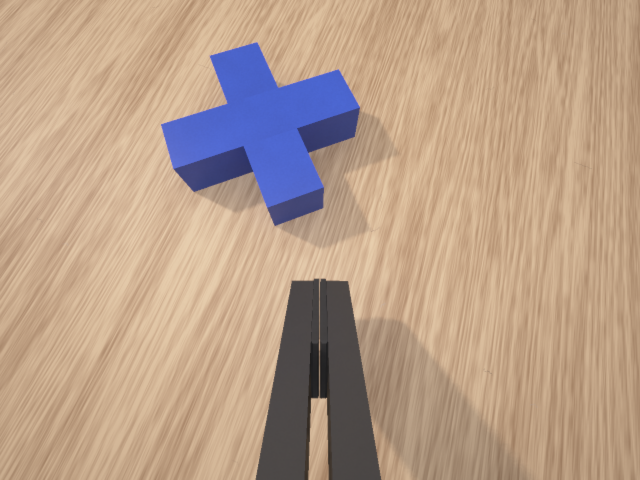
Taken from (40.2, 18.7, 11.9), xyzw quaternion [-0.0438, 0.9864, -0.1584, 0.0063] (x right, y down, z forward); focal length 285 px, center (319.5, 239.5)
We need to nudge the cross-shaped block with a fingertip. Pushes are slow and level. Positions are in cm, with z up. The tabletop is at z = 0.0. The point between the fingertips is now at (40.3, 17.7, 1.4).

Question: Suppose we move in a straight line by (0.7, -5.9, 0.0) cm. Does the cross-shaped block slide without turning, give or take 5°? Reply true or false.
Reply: false

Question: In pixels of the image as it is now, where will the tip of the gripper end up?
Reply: (316, 161)

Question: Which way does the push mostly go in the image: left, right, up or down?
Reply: up
